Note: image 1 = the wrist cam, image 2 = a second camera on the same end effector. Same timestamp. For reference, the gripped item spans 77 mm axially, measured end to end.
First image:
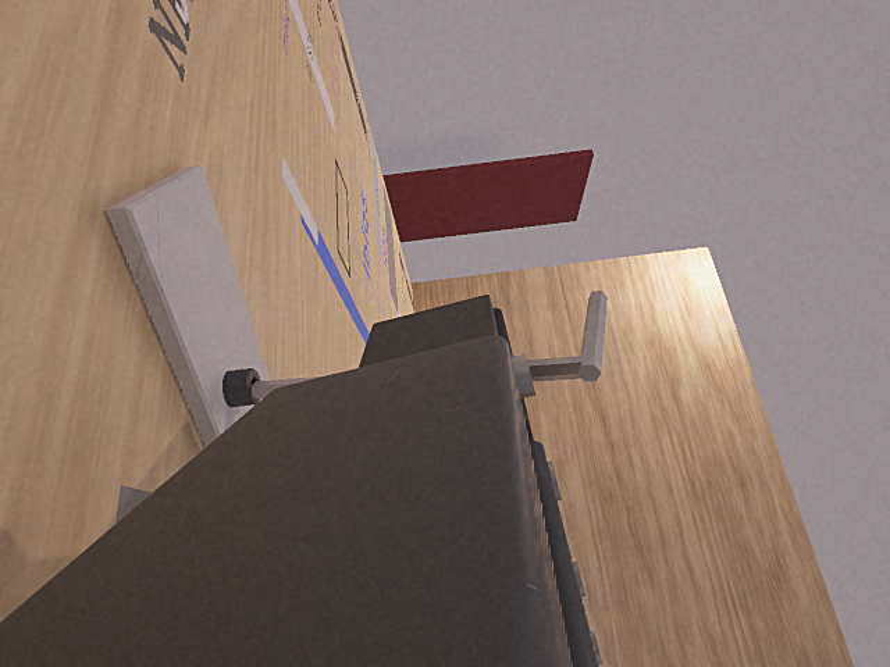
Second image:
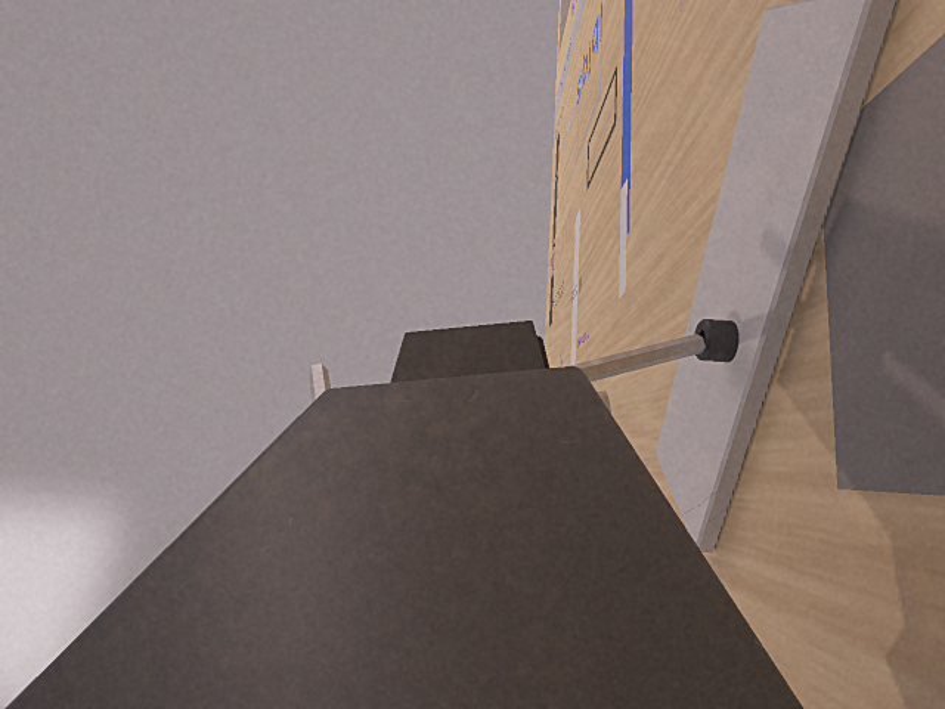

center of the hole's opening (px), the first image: (255,386)
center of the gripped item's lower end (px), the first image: (256,390)
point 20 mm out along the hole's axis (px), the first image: (340,376)
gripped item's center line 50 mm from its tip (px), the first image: (459,375)
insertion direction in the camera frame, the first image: [-0.99, 0.12, 0.02]
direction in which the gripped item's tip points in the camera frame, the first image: [-0.92, 0.10, 0.38]
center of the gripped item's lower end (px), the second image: (700,343)
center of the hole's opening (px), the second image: (700,339)
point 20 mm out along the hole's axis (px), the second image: (602,333)
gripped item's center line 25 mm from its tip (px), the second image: (587,371)
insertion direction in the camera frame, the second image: [1.00, 0.07, 0.00]
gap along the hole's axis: 0.7 mm
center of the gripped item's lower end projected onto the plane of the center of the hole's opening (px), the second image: (703,343)
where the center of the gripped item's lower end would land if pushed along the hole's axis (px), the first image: (253,390)
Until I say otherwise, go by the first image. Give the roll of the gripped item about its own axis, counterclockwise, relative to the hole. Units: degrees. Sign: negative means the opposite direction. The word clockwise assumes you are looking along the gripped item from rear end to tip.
0
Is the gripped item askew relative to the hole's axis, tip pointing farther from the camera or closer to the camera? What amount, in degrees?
farther, 21°
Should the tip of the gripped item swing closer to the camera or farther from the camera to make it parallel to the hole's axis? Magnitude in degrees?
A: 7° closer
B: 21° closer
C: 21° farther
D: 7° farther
B
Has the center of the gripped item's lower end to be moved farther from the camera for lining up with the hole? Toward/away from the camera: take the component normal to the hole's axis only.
yes
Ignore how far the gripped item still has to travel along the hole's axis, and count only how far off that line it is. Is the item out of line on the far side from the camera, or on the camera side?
On the camera side, 1.5 mm.
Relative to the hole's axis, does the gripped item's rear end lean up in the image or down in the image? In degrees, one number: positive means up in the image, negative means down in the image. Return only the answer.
-2
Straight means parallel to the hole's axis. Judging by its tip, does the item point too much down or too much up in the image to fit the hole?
up
